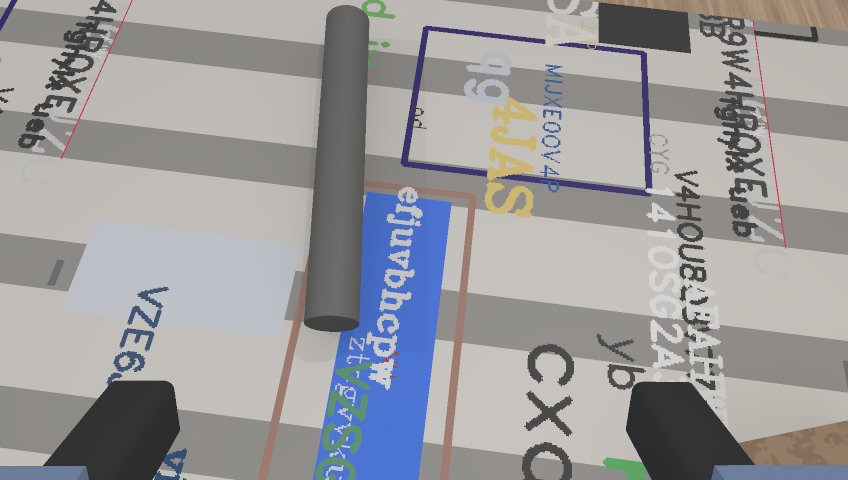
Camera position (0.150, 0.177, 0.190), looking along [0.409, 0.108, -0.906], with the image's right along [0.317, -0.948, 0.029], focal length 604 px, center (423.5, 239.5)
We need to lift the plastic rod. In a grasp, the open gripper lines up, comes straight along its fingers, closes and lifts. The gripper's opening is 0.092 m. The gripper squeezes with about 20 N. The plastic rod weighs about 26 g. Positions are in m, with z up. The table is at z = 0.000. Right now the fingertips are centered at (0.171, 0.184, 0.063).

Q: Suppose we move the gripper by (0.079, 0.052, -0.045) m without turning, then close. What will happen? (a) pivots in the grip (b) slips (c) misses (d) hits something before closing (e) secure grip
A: b

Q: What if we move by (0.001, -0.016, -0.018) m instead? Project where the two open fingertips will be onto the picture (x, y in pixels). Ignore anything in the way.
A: (269, 436) and (667, 436)

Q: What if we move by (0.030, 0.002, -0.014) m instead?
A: (250, 292) and (621, 295)
